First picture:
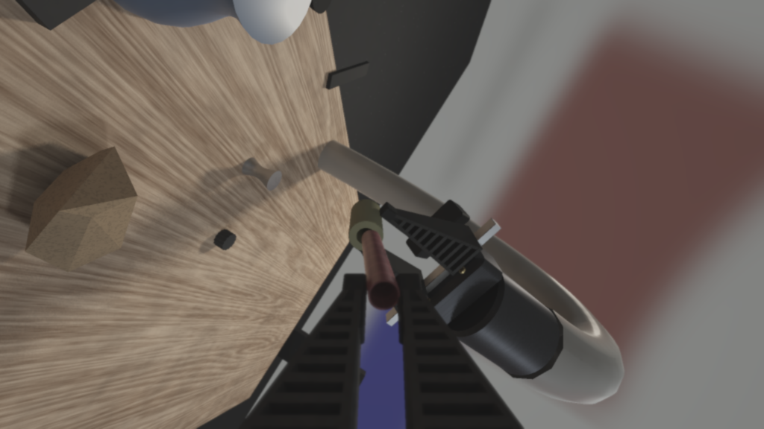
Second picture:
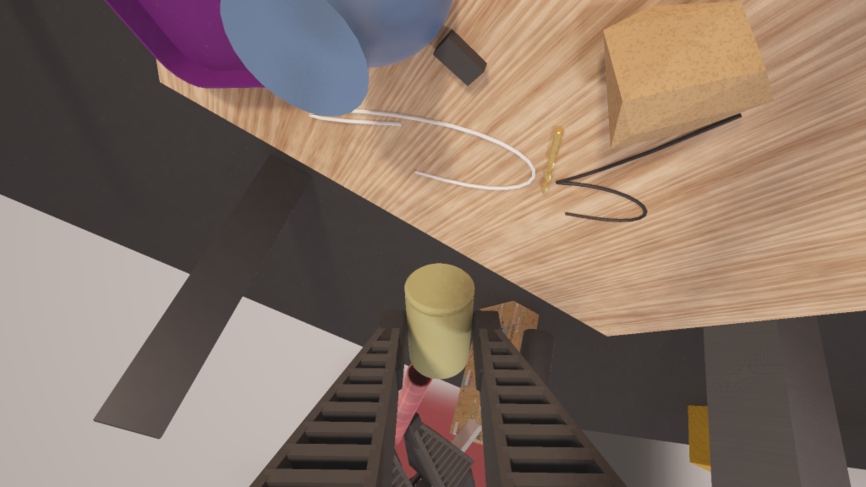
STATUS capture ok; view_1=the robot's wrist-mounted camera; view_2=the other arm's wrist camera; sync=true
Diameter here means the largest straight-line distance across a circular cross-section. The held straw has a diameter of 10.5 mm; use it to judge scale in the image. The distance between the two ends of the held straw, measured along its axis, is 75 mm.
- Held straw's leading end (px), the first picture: [371, 239]
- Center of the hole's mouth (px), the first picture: [365, 236]
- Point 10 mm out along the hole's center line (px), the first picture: [365, 244]
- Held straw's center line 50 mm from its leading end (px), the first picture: [378, 270]
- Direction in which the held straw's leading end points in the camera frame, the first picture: [-0.09, -0.17, 0.98]
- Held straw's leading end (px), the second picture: [420, 373]
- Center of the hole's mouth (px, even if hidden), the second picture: [439, 353]
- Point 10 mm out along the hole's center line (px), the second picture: [439, 369]
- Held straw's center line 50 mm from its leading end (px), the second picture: [399, 419]
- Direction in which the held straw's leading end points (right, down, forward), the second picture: [0.22, -0.68, -0.70]
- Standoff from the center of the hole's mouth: 16.3 mm
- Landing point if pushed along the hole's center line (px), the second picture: [418, 347]
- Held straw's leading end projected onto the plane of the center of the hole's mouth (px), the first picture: [370, 225]
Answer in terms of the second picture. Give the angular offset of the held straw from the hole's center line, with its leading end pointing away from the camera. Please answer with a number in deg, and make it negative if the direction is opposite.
-8
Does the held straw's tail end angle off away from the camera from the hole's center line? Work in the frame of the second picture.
Yes
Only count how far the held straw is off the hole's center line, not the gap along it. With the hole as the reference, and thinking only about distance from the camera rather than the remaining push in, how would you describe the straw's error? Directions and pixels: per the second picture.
Further from the camera than the target
